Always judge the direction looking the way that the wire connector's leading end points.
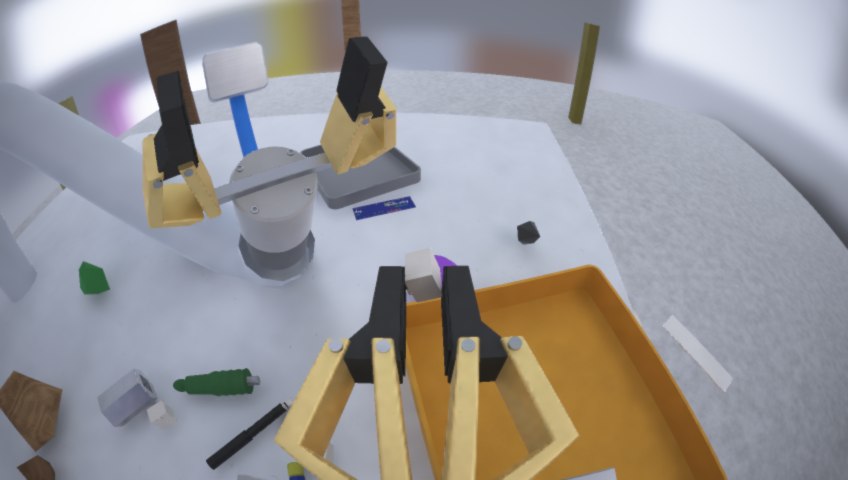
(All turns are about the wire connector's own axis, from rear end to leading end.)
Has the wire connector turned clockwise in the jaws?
No
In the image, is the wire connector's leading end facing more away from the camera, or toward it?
Away
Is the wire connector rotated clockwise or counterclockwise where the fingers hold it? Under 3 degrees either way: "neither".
Counterclockwise
